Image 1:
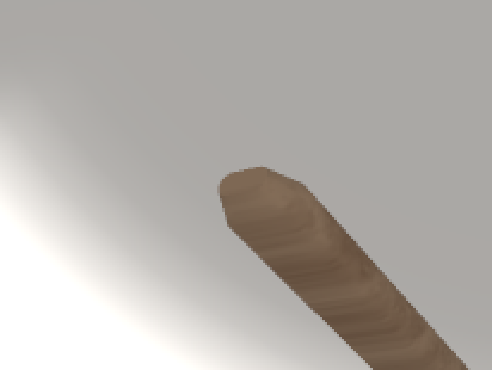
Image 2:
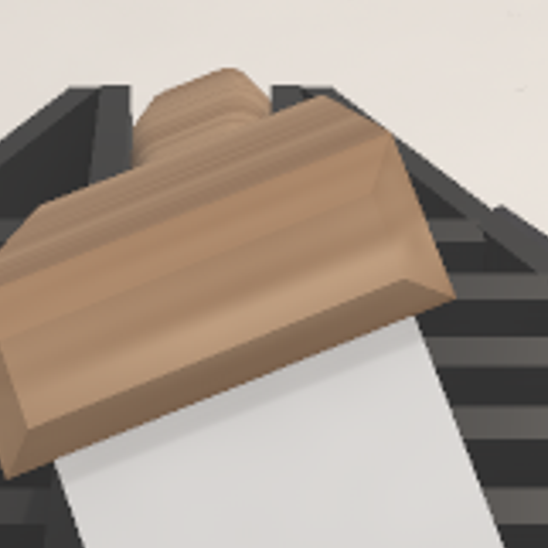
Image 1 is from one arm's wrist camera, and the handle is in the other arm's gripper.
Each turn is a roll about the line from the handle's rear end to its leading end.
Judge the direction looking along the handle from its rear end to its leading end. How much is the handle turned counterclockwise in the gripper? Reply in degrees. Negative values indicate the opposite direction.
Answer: 21
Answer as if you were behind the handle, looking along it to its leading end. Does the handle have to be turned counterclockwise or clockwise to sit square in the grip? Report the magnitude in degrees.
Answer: clockwise, 21°
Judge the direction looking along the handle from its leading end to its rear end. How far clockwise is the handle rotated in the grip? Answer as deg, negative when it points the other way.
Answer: 21
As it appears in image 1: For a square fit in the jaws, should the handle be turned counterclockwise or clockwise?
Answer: counterclockwise
